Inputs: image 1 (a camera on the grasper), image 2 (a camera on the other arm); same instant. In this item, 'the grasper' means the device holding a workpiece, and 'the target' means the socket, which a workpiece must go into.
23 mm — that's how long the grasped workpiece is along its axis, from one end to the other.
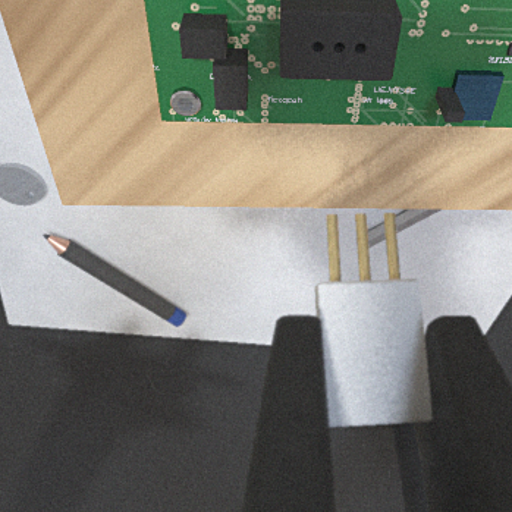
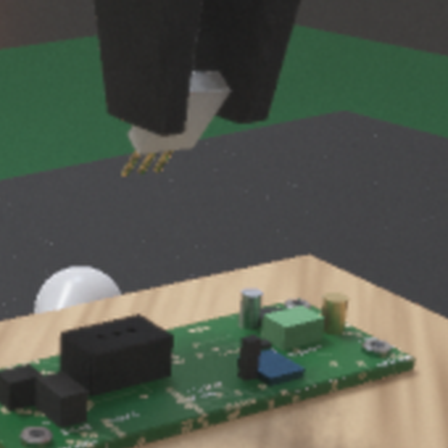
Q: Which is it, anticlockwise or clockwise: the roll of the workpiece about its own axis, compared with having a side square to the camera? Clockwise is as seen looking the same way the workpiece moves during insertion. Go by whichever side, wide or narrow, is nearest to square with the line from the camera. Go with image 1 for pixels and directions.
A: Clockwise

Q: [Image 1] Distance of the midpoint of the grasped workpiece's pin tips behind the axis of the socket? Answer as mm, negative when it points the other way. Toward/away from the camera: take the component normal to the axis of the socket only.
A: 4.4

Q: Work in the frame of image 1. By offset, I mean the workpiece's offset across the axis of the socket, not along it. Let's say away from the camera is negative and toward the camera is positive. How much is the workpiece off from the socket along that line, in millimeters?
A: -4.4 mm

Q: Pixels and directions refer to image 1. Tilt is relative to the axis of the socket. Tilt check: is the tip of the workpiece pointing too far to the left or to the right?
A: right

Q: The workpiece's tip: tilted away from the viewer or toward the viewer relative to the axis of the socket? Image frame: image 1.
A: Toward

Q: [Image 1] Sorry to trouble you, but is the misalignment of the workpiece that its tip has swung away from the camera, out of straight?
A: No
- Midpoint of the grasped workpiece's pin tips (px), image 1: x=360, y=214
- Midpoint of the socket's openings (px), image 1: x=339, y=48
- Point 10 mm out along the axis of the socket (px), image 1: x=344, y=80
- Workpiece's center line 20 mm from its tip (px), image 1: x=373, y=392
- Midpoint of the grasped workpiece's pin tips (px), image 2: x=141, y=172
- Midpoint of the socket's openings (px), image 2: x=116, y=333
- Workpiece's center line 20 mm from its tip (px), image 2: x=189, y=94
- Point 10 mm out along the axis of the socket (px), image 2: x=119, y=285
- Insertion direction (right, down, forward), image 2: [0.01, 0.90, 0.45]
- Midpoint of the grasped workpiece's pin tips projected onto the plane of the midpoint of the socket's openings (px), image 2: x=130, y=341
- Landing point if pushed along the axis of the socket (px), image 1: x=338, y=72
